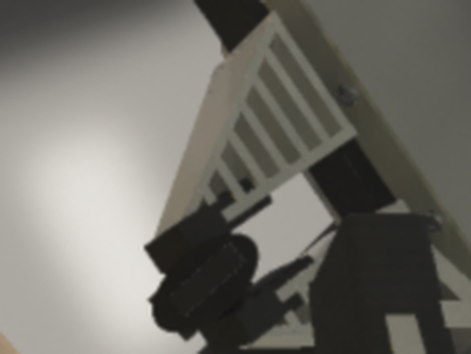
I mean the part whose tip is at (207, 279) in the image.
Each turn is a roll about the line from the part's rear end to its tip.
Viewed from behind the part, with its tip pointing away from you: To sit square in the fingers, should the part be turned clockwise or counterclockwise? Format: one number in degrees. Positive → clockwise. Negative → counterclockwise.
-9
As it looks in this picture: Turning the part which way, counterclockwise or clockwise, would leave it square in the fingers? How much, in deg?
Clockwise, 9 degrees
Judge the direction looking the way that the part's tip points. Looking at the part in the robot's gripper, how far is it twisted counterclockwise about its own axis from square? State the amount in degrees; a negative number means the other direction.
-9
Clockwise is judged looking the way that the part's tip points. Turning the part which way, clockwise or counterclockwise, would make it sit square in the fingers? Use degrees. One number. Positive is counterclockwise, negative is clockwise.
+9
